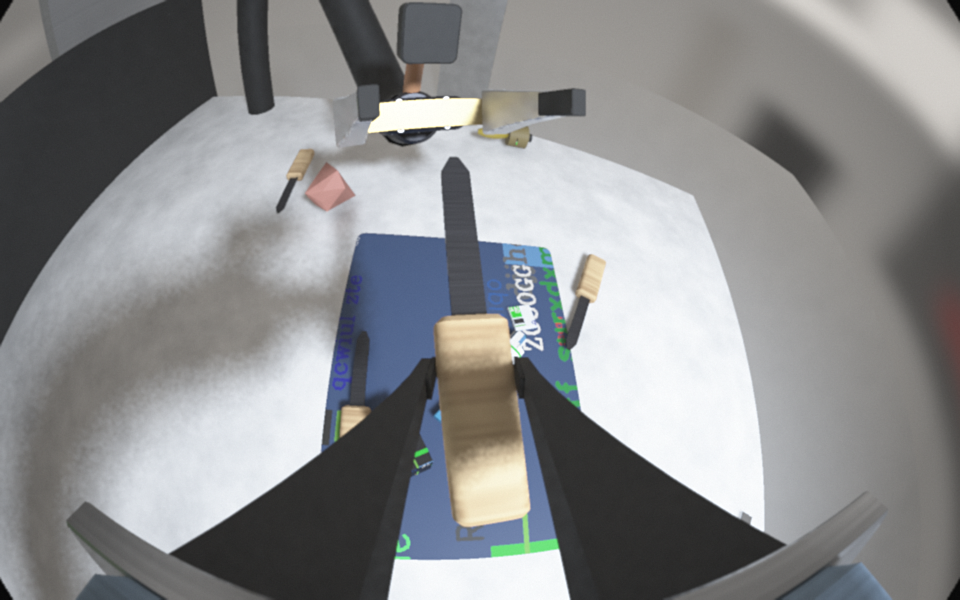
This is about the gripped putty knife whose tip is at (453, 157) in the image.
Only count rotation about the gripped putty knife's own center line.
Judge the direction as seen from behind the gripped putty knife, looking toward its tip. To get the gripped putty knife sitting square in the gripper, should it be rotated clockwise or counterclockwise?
Counterclockwise

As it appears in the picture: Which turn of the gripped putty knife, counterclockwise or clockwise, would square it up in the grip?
Counterclockwise

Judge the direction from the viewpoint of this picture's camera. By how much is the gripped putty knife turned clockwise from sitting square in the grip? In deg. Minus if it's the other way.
10

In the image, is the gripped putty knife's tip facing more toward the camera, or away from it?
Away
